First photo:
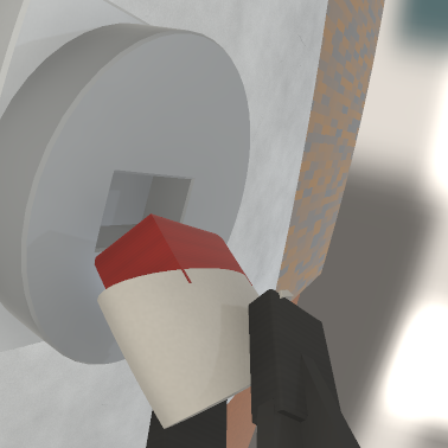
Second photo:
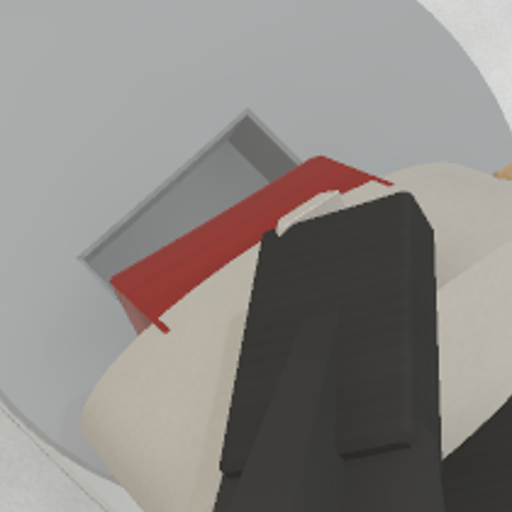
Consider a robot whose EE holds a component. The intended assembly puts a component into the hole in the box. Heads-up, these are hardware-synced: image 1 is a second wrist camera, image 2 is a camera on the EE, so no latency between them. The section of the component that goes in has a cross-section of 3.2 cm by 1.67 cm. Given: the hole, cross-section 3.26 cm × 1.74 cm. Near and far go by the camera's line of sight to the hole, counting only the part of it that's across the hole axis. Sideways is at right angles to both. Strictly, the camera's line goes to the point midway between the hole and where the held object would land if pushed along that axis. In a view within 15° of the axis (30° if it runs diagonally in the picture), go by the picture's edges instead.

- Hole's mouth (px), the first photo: (150, 211)
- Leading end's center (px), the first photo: (161, 245)
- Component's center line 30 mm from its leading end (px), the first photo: (229, 360)
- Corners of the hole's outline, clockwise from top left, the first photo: (115, 172), (193, 179), (177, 239), (96, 249)
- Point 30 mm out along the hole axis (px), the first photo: (262, 254)
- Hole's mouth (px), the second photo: (214, 228)
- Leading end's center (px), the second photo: (237, 265)
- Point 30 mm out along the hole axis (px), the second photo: (275, 169)
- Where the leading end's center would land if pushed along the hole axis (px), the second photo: (223, 276)
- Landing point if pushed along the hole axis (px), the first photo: (135, 233)
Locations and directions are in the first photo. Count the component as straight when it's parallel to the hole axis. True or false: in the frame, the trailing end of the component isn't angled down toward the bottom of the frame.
False
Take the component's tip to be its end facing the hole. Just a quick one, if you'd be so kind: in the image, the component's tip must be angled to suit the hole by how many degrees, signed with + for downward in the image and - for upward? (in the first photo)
+35°
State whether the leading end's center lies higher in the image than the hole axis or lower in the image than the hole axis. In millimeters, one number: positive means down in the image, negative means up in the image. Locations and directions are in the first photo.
6
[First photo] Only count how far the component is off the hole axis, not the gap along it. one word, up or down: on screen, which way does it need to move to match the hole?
up
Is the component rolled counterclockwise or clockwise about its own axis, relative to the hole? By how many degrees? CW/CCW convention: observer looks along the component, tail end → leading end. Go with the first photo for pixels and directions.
Clockwise, 11 degrees
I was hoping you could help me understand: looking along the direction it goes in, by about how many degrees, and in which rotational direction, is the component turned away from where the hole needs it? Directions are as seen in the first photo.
11° clockwise
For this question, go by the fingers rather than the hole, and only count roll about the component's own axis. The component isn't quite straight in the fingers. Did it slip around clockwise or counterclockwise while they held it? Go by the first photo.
It slipped around clockwise, 11 degrees.
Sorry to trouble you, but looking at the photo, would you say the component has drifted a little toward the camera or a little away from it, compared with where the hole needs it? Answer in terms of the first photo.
toward
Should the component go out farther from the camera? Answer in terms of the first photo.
Yes
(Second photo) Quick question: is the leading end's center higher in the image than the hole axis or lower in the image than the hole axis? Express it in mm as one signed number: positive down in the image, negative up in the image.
6
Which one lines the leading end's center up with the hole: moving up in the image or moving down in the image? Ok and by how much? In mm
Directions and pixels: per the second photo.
Up, 6 mm
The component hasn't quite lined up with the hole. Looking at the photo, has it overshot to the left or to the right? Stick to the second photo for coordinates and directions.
It has overshot to the right.
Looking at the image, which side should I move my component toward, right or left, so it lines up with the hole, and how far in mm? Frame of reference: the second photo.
Left, 2 mm
